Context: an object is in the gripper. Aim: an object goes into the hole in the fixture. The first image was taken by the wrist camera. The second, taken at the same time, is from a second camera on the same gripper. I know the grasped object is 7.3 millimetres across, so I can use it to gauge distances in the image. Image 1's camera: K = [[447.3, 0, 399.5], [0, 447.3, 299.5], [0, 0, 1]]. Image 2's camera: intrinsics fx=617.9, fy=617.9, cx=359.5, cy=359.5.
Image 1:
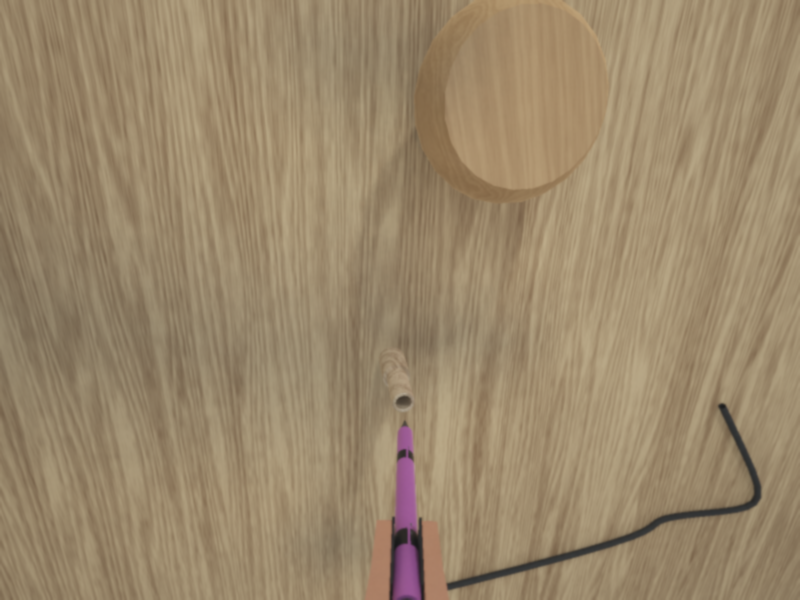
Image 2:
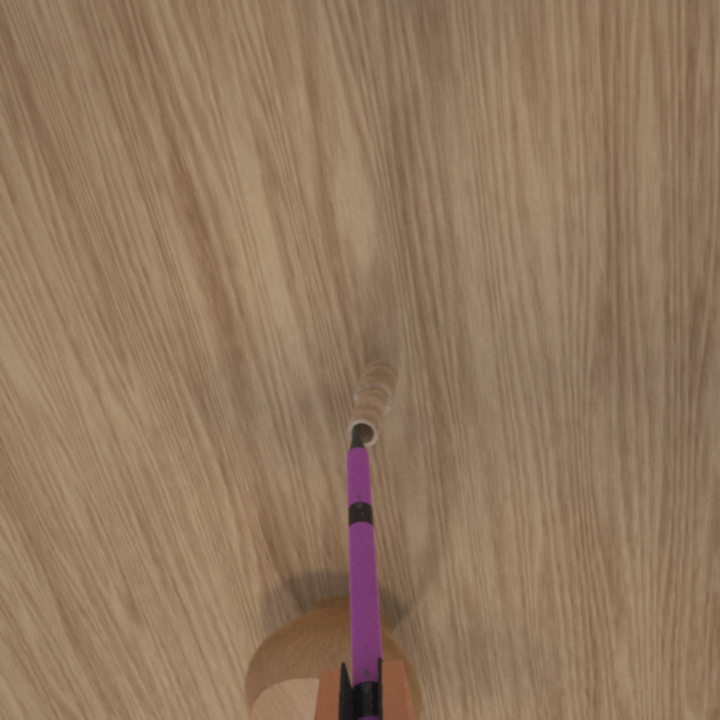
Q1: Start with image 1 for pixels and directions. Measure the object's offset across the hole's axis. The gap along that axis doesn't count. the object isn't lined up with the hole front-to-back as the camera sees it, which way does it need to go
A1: forward, toward the camera
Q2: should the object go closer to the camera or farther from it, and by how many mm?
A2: closer to the camera, 6.6 mm
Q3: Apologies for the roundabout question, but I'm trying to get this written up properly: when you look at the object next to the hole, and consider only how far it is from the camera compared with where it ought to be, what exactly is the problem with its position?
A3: It's too far from the camera
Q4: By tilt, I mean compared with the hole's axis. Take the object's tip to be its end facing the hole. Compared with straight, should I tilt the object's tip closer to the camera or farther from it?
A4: Closer to the camera.
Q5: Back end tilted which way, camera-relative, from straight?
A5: Toward the camera.
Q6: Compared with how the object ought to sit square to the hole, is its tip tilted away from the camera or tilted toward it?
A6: Away from the camera
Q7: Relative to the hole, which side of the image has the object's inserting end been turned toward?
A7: Right
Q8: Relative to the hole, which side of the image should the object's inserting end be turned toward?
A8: Left
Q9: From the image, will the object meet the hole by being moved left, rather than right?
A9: No
